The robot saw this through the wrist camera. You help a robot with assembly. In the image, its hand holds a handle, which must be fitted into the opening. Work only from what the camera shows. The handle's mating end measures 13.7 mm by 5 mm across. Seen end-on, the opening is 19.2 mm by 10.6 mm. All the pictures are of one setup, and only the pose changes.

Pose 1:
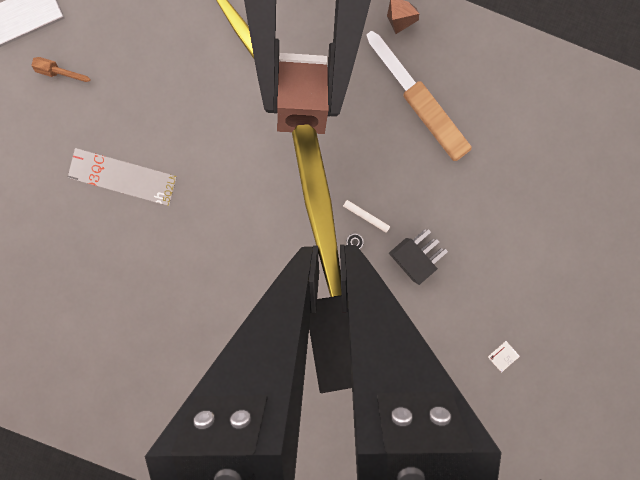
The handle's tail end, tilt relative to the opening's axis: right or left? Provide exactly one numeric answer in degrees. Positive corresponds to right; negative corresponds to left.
9

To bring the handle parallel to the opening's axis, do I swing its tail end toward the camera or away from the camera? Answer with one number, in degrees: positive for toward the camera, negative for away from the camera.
0

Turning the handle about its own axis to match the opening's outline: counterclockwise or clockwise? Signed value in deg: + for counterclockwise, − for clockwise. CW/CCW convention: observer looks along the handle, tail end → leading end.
0

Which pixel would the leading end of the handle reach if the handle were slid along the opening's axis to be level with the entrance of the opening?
(303, 115)

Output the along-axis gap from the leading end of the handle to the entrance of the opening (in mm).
8.4

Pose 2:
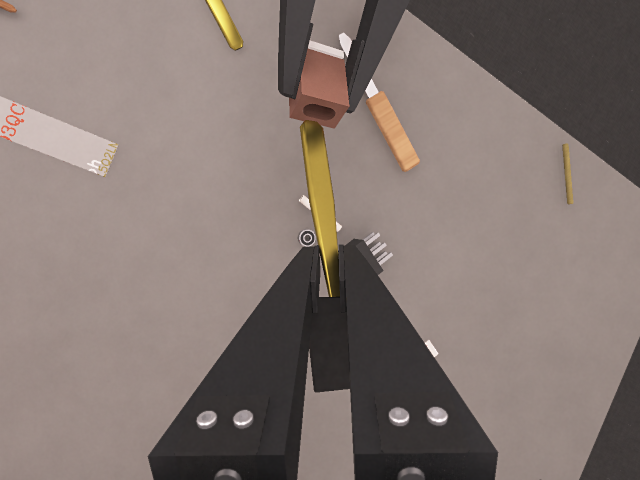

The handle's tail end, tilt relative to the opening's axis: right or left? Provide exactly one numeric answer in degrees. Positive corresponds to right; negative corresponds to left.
4

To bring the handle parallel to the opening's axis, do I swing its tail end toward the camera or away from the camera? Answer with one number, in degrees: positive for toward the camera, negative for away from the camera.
2

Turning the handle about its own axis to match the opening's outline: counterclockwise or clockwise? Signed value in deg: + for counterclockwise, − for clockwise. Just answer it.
-1

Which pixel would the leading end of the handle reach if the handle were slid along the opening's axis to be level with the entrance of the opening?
(310, 109)

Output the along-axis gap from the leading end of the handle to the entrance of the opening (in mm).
9.0

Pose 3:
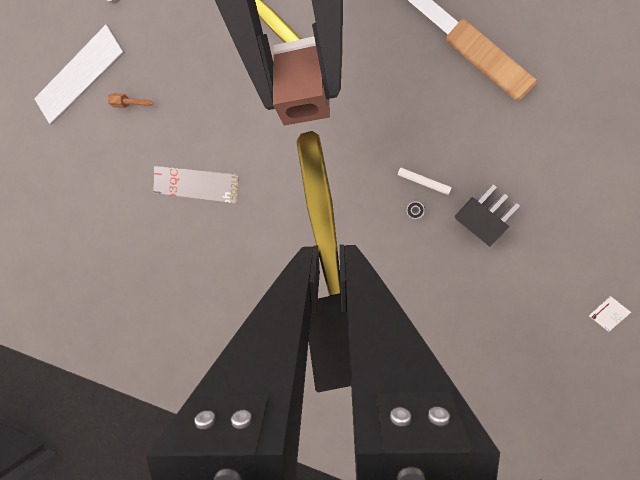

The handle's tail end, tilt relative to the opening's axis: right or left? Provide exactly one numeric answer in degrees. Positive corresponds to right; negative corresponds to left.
6

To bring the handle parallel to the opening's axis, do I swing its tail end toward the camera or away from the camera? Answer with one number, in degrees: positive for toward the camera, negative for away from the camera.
-9

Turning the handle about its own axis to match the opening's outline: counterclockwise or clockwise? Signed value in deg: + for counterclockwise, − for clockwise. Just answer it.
1

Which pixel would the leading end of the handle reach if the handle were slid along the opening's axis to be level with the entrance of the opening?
(306, 116)

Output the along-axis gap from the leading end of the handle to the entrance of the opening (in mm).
12.0

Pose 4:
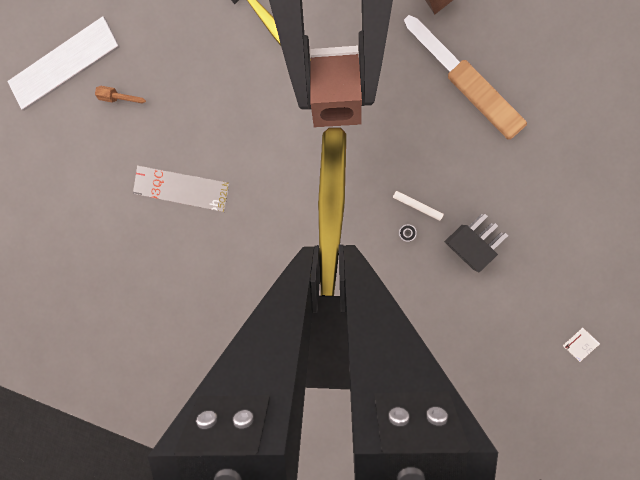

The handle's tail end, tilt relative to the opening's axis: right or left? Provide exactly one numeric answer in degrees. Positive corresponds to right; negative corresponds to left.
-3

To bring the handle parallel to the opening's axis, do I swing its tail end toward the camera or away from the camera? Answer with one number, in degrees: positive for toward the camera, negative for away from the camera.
-2

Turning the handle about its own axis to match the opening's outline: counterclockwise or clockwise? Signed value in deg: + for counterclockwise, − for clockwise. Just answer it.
1

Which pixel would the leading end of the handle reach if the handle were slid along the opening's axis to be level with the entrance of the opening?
(334, 115)

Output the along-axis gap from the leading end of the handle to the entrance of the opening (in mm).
10.5

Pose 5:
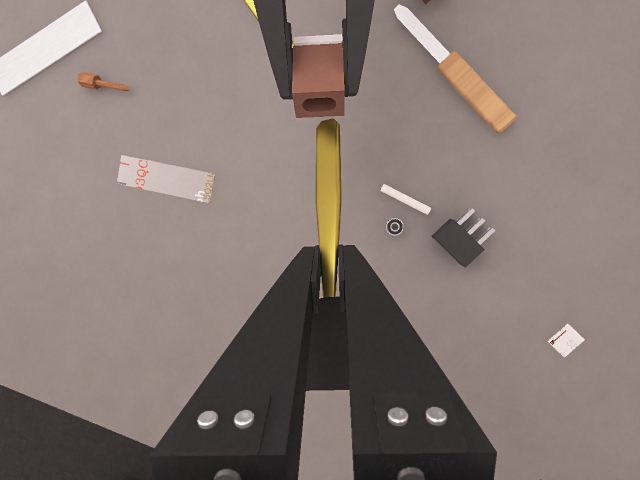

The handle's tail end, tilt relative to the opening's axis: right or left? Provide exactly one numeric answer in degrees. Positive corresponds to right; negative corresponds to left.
0

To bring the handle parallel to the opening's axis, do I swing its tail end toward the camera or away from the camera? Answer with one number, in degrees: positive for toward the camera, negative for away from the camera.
2

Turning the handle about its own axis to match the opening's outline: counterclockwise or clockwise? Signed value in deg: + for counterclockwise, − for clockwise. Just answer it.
-17

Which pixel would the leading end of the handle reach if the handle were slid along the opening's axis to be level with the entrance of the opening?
(327, 105)

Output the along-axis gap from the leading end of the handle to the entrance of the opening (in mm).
11.3

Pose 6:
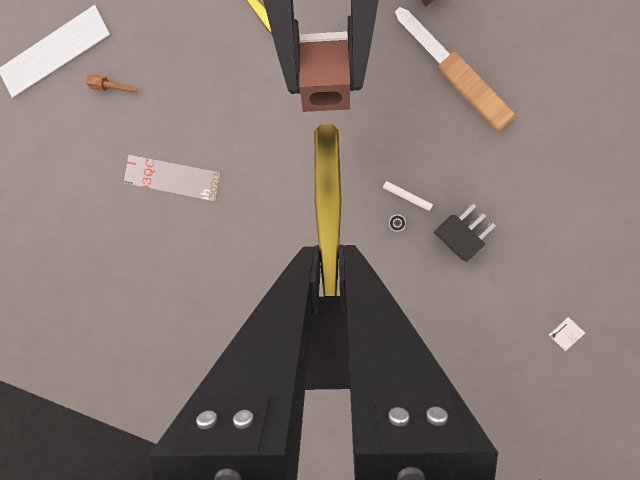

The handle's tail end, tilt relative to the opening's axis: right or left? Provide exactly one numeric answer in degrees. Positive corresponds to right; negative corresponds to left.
0

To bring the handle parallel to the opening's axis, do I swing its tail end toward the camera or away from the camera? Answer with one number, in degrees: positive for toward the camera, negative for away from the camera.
0

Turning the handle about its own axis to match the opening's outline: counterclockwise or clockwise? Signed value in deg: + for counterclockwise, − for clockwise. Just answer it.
0

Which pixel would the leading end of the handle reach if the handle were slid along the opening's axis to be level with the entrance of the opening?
(325, 98)

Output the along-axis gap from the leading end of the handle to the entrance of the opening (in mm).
20.6

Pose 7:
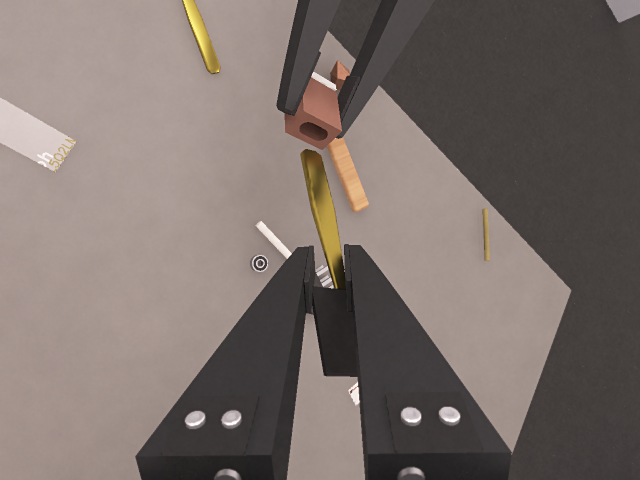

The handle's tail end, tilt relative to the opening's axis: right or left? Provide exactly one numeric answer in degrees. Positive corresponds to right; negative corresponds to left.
5

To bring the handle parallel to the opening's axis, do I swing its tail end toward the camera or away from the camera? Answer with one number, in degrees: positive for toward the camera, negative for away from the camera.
-8

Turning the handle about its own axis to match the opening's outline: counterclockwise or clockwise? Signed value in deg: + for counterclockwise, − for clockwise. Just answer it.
-13

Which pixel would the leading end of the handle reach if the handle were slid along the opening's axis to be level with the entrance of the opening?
(308, 136)

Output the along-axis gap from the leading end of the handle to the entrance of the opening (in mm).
13.0

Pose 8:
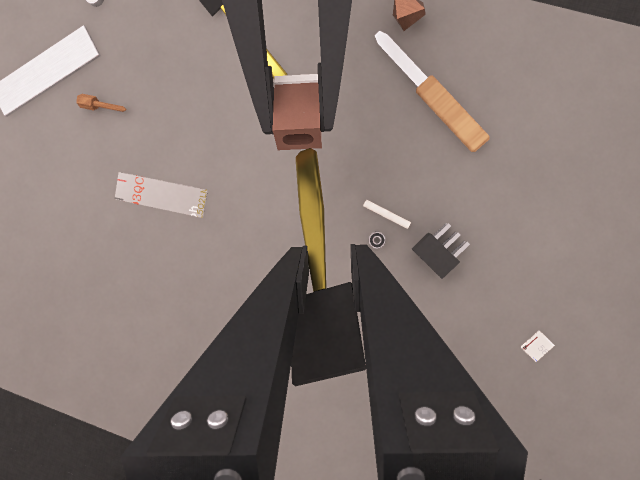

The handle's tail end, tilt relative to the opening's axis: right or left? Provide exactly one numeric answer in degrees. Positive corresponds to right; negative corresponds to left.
3

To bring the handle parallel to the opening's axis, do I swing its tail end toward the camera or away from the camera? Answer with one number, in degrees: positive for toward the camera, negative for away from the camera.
-16

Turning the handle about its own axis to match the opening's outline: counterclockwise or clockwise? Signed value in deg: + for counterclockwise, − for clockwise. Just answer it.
-17

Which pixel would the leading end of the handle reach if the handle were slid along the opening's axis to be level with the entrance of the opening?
(305, 136)

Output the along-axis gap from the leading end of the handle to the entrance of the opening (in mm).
11.0
